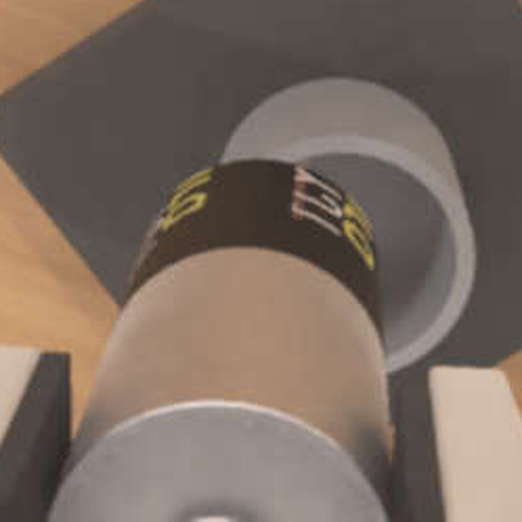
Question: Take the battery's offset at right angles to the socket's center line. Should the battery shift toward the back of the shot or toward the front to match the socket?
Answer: Toward the back

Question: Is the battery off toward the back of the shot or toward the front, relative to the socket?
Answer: Toward the front

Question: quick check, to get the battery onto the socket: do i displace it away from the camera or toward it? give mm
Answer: away from the camera, 6.2 mm

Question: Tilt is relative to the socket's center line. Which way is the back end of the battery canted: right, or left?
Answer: It's canted left.

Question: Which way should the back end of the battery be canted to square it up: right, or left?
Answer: It should be canted right.

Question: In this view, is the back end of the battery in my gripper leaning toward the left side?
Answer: Yes

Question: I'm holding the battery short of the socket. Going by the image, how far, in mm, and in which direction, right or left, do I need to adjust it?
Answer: 9.2 mm, right
